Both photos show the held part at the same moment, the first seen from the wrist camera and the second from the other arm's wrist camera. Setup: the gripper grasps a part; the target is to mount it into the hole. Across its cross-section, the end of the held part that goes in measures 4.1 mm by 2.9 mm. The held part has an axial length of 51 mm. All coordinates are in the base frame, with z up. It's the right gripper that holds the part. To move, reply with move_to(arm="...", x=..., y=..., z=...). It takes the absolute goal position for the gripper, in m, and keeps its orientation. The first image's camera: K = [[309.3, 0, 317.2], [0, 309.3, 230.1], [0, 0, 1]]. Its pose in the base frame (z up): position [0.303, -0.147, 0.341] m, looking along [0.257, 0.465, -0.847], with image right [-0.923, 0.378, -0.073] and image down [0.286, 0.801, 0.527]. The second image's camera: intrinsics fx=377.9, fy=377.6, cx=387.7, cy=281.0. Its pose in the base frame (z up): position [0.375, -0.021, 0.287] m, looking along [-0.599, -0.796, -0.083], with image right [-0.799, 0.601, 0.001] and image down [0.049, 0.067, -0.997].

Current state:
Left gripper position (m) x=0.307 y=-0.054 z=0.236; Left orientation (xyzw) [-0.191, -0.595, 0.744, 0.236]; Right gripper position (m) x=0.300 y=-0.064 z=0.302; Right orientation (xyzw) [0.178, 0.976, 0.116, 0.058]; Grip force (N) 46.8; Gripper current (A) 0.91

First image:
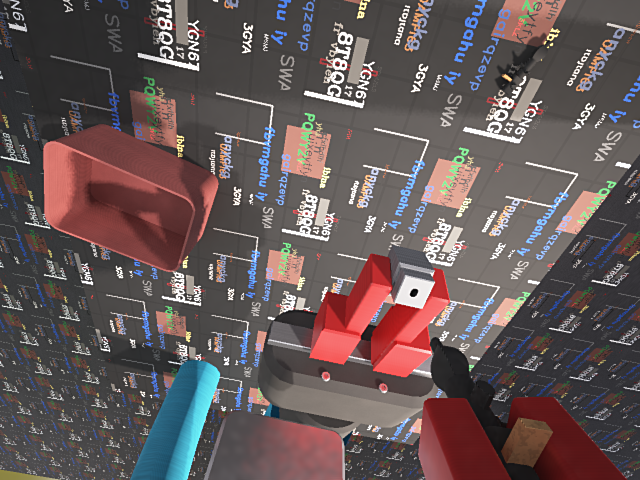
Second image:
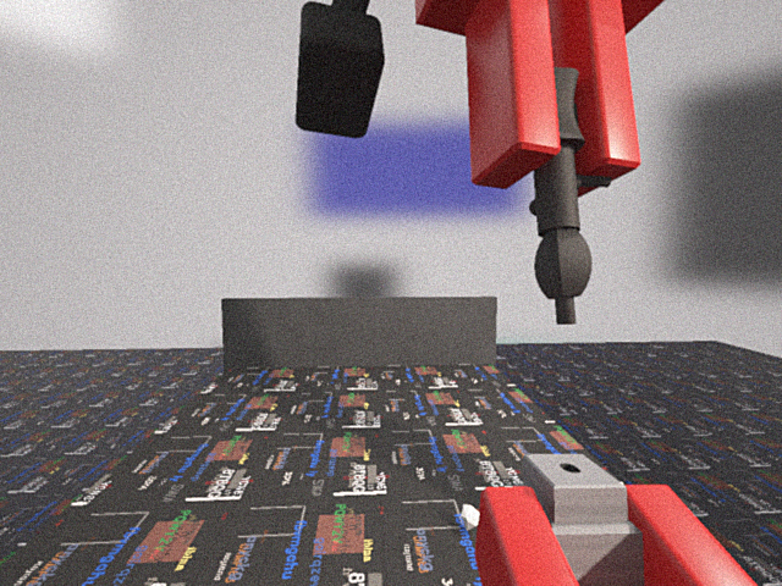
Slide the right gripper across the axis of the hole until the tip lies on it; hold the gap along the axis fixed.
move_to(arm="right", x=0.300, y=-0.064, z=0.302)
